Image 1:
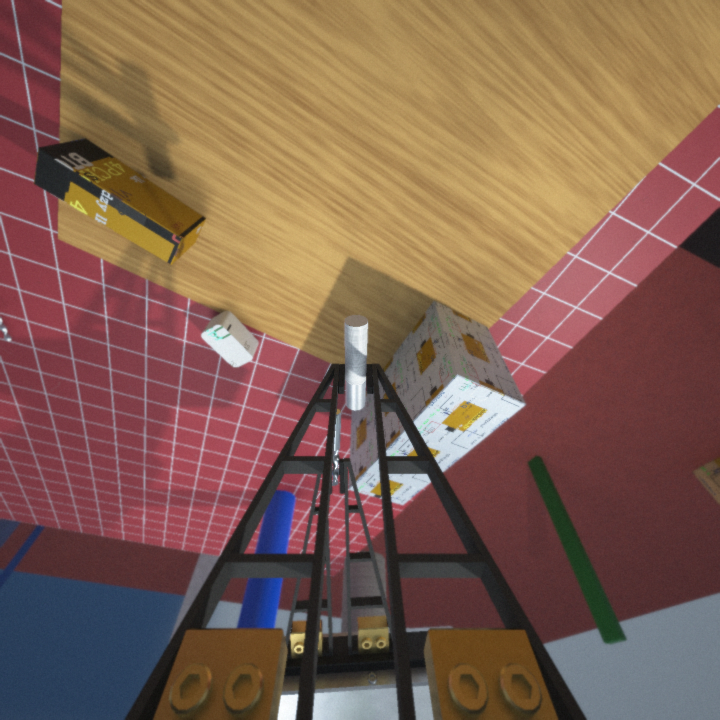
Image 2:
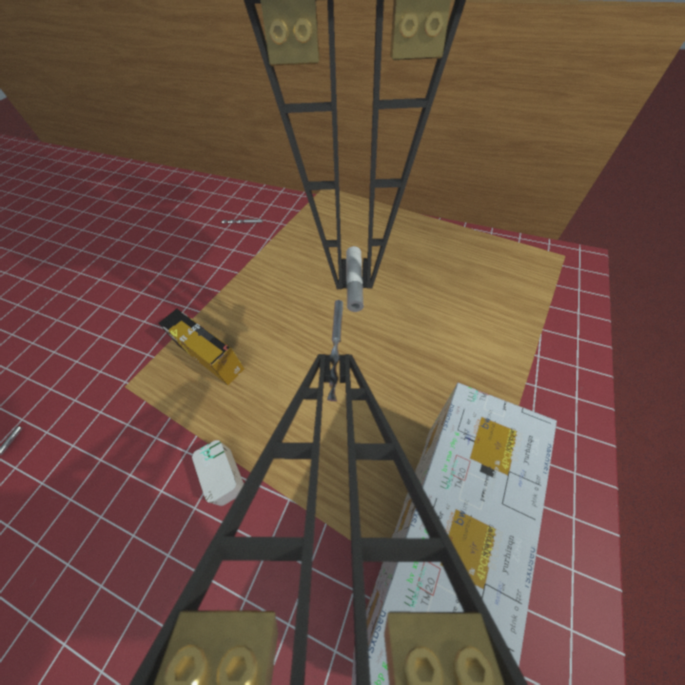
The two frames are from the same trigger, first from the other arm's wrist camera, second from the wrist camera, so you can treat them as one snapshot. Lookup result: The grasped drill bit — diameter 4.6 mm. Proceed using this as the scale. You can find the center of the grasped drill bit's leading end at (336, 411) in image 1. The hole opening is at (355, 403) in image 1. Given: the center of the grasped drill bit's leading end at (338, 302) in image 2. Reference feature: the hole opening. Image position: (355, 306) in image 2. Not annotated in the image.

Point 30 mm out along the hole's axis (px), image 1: (355, 444)
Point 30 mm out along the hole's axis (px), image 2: (356, 353)
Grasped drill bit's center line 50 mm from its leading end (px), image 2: (333, 387)
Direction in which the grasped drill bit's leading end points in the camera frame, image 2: [0.05, -0.81, 0.58]
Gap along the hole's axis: 1 mm
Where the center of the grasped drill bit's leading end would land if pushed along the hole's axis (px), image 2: (338, 301)
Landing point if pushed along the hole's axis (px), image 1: (336, 410)
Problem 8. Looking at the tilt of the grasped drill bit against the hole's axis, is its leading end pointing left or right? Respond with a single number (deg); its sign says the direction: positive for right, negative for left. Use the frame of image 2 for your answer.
3
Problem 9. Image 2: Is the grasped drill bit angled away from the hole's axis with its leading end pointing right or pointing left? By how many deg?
Right, 3 degrees
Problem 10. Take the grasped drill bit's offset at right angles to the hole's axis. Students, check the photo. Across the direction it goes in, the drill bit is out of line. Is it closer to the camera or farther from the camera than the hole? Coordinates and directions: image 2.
Closer
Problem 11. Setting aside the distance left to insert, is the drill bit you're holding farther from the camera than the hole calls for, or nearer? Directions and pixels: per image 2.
Nearer
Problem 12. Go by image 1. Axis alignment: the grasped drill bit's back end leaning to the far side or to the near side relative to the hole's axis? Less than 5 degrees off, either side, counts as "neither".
neither
